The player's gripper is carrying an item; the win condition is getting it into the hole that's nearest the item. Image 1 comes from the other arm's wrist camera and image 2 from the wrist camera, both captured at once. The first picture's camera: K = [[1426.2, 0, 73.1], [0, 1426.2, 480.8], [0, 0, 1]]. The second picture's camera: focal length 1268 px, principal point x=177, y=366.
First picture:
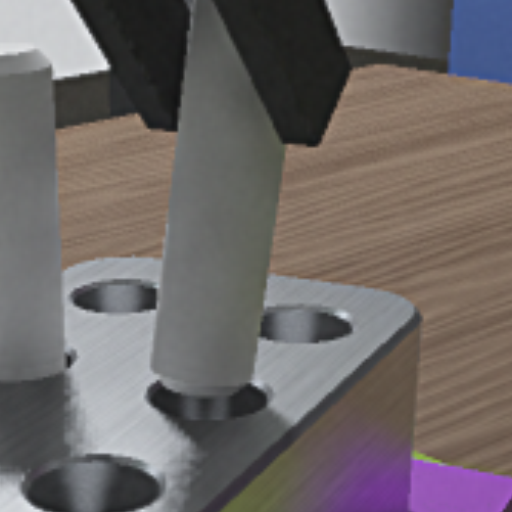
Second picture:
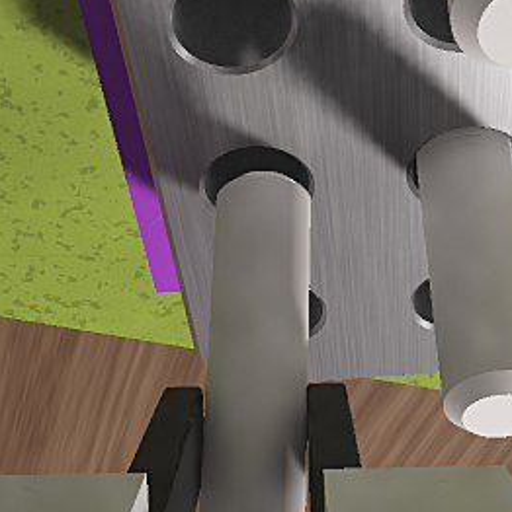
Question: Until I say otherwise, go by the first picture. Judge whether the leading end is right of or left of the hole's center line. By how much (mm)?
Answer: Left, 1.2 mm
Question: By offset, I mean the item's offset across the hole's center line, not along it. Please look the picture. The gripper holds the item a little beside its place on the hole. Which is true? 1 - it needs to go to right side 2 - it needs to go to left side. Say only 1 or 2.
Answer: 1
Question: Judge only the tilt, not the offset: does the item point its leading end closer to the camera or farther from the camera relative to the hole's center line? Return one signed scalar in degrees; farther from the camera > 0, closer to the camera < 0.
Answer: -8
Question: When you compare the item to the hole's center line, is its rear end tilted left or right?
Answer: Right
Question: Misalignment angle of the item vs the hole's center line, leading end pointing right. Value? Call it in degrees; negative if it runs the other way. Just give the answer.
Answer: -7
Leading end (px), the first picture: x=199, y=387
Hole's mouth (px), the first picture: x=209, y=394
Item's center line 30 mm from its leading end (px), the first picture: x=231, y=142
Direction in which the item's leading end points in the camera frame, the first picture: [-0.10, 0.94, 0.33]
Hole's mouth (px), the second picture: x=256, y=188
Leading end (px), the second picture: x=263, y=189
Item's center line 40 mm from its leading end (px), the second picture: x=254, y=457
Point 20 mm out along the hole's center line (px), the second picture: x=257, y=298
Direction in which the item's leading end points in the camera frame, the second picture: [0.06, -0.90, 0.44]
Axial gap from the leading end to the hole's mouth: 1.0 mm
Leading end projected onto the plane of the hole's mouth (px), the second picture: x=263, y=184
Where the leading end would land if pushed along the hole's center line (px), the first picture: x=199, y=394
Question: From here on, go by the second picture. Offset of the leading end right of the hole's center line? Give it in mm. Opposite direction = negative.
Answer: 1.0
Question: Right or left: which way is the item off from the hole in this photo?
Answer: It's off to the right.
